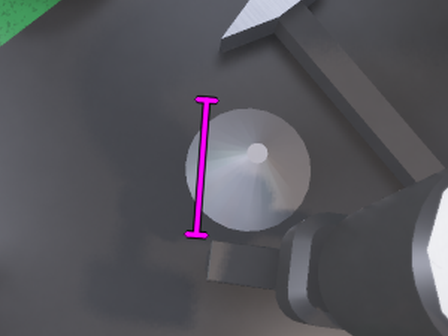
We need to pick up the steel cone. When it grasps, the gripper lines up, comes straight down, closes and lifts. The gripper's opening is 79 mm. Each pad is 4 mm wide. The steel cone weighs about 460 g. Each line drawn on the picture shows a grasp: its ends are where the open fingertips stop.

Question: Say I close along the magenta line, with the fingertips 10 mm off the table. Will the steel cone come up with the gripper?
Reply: No.
